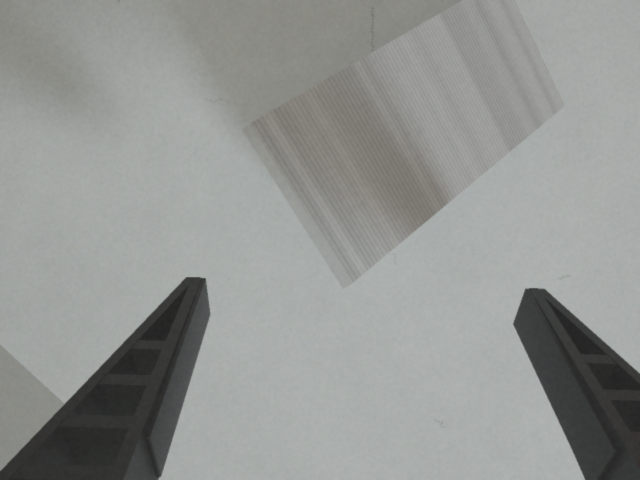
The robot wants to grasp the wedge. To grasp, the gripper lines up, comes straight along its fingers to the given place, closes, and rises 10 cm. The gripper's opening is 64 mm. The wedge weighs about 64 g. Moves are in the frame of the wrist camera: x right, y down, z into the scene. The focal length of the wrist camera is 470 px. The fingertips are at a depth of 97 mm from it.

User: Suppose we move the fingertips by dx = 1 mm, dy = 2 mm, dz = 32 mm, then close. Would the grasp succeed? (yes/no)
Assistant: no

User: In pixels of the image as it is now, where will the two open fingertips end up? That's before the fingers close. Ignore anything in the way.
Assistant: (238, 291) and (471, 298)

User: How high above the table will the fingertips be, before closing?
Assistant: 17 mm

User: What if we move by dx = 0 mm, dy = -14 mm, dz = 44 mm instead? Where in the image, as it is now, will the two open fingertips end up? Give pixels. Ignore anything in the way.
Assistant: (243, 232) and (457, 239)

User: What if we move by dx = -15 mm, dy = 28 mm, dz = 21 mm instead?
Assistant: (169, 396) and (425, 404)

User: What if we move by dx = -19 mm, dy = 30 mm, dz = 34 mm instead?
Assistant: (168, 391) and (398, 398)
